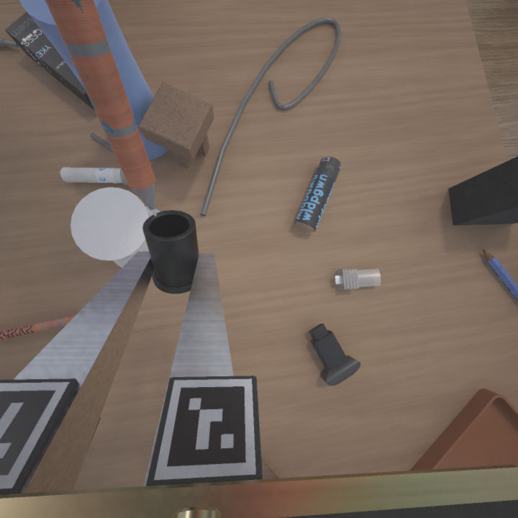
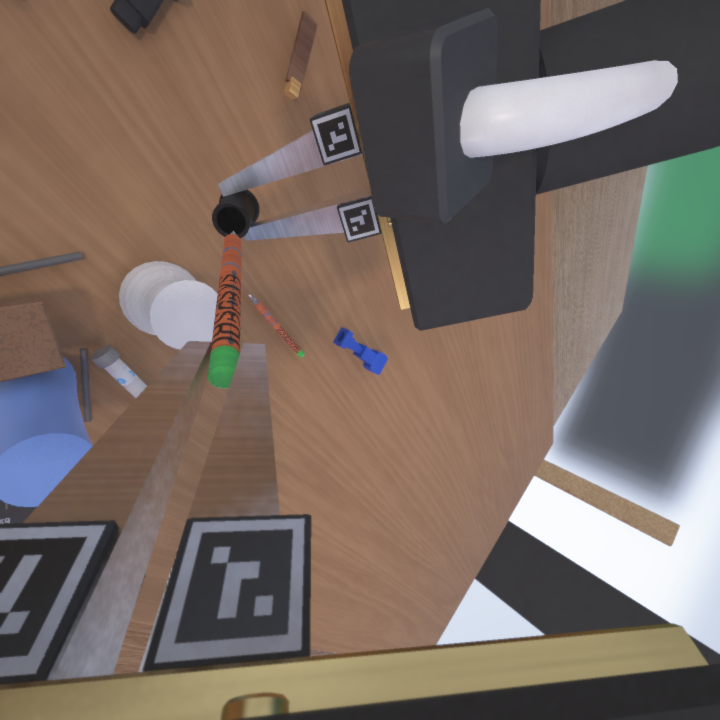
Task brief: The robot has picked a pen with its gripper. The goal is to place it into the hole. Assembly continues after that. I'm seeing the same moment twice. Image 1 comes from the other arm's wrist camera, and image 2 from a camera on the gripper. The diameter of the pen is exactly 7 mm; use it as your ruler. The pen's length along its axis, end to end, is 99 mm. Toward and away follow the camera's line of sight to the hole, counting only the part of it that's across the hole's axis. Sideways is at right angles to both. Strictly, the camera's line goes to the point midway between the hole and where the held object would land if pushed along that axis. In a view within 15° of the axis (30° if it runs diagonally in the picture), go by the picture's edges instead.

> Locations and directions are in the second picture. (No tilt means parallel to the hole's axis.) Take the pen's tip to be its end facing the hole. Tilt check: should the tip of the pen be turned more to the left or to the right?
right

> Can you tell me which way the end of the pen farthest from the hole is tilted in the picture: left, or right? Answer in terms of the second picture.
Right

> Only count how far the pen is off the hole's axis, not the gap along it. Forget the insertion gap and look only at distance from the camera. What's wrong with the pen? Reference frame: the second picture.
Too far from the camera.
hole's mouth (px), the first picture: [169, 223]
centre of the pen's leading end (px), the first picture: [155, 215]
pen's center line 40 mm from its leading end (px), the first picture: [90, 52]
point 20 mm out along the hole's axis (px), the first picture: [157, 162]
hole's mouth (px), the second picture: [230, 221]
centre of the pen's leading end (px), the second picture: [233, 232]
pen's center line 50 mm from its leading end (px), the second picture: [230, 284]
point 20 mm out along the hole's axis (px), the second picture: [221, 237]
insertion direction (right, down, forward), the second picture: [-0.10, -0.61, 0.79]
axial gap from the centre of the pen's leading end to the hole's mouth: 3.0 mm
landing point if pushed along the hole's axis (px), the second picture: [234, 229]
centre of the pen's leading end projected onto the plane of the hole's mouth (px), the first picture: [157, 223]

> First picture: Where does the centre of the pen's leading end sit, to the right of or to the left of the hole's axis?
left

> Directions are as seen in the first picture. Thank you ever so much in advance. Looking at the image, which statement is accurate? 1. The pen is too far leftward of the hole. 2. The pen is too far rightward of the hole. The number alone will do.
1
